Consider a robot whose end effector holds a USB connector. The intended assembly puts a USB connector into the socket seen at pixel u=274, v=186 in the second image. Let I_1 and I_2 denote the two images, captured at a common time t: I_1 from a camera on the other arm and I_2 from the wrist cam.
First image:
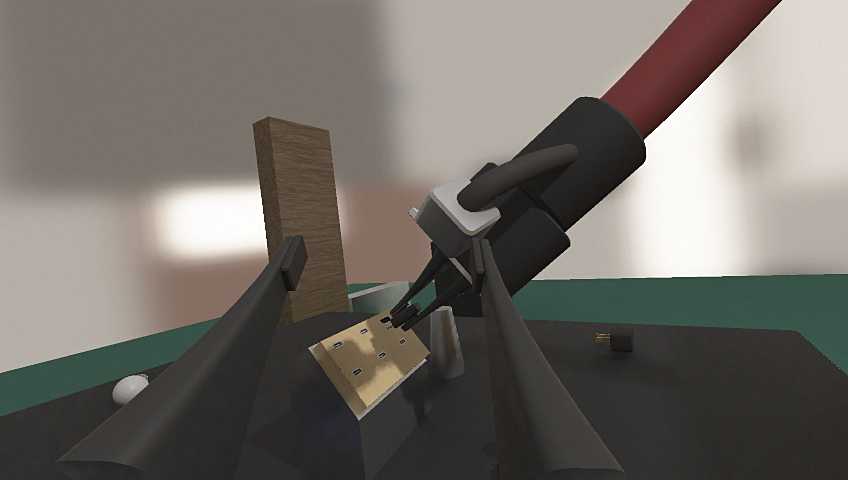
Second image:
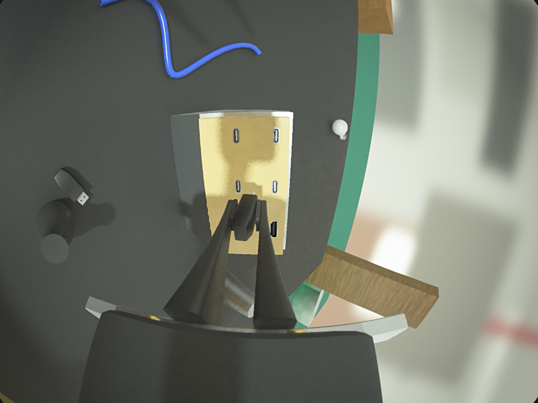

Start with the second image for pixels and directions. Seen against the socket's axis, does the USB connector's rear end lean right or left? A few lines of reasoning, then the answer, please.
Tip at [252, 196]
30 mm back along its center line: [240, 233]
If it were straight, that would be at [247, 228]
The difference has a component of 7.5 px left
At about 2.35 px/mm, that's 7.5 / 2.35 = 3.2 mm
Its rear end leans asin(3.2 / 30) = 6° that way, so its tip points right
So: left

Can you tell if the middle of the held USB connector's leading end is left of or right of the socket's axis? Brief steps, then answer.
Tip at [252, 196], socket at [274, 186]
Gap along the axis ≈ 23.6 mm
Pushed straight in, it lands at [255, 181]
Its miss has a component of 19.7 px left
Scale that way ≈ 1.54 px/mm
Offset = 19.7 / 1.54 = 12.8 mm
So: left

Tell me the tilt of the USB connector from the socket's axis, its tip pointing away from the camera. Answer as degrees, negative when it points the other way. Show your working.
If it were straight, the USB connector would be seen about 26° from end-on
It's seen about 33° from end-on
Its rear end leans 33 - 26 = 7° away from the camera, so its tip points towards the camera
So: -7

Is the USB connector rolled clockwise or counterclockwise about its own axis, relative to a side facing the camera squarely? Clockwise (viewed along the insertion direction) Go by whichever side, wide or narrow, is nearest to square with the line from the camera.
counterclockwise

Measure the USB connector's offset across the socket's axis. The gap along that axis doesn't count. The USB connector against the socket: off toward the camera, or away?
toward the camera

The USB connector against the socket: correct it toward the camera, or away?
away
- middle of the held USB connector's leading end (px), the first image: [388, 327]
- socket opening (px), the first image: [364, 331]
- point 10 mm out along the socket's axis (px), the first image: [371, 323]
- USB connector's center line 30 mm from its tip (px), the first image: [417, 306]
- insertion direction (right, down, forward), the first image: [-0.64, 0.68, 0.35]
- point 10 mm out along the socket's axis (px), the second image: [275, 193]
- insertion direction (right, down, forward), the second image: [0.00, -0.45, 0.89]
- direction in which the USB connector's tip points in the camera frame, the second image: [0.12, -0.54, 0.84]
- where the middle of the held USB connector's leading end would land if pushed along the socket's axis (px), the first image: [370, 345]
